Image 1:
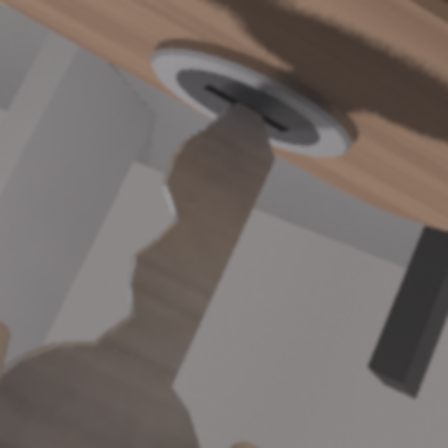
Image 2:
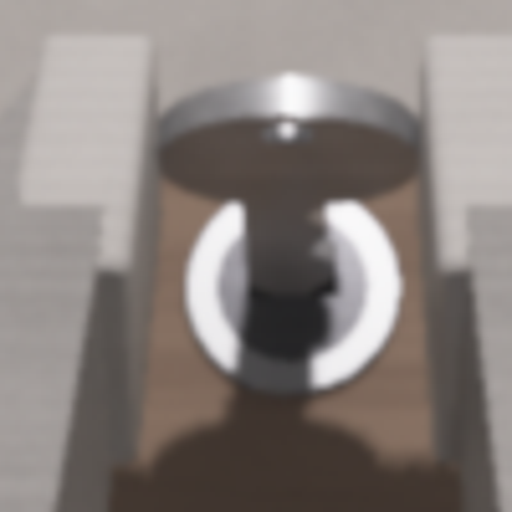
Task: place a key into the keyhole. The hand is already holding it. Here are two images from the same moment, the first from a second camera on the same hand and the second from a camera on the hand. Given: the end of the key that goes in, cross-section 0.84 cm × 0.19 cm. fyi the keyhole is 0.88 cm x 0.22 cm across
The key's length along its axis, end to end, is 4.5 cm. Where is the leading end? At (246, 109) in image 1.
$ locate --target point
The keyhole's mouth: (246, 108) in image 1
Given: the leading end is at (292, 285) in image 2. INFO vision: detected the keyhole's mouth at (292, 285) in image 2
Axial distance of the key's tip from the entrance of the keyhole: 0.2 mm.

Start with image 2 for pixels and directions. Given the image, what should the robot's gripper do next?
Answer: It's lined up and straight, so push it straight in.

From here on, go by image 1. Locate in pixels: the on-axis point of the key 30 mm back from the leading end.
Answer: (99, 421)

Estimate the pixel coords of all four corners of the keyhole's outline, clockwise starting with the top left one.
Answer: (201, 87), (209, 83), (291, 129), (282, 131)

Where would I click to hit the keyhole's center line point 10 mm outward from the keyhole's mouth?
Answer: (200, 206)

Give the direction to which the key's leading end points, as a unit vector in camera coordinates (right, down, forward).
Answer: [0.43, -0.87, 0.23]

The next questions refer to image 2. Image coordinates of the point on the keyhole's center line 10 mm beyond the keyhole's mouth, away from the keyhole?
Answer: (291, 249)

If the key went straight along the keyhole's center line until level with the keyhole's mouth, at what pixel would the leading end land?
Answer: (292, 285)

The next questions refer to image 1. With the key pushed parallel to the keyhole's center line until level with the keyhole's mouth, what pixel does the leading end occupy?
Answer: (246, 108)
